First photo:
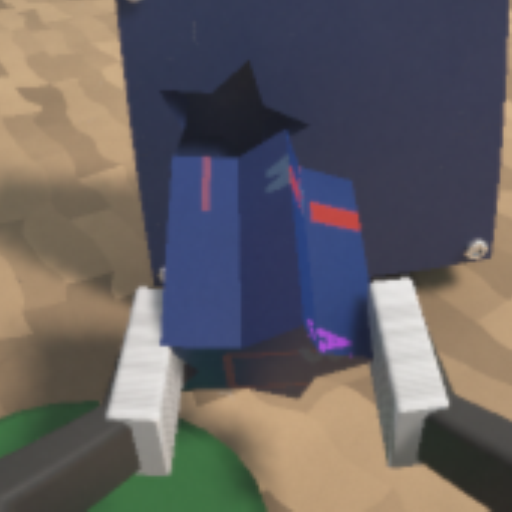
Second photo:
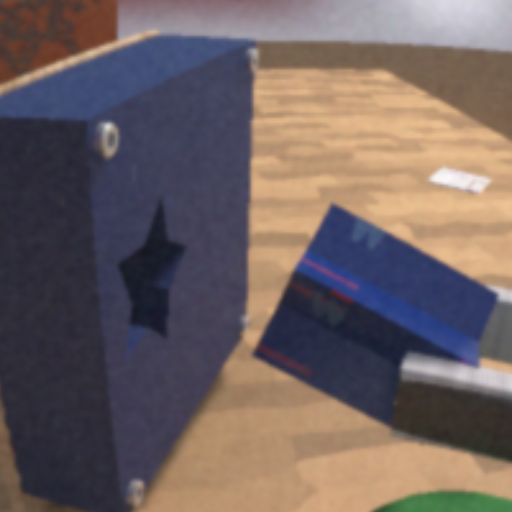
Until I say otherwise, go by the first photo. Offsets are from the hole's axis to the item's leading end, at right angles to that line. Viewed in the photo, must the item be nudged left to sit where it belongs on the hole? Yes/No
Yes

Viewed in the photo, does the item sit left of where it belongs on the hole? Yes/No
No

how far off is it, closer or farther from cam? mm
closer, 2.6 mm

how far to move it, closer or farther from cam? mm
farther, 2.6 mm

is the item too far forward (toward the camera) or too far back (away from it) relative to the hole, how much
too far forward, 2.6 mm

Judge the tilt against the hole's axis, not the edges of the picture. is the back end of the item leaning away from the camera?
yes

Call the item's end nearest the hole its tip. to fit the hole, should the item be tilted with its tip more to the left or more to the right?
right
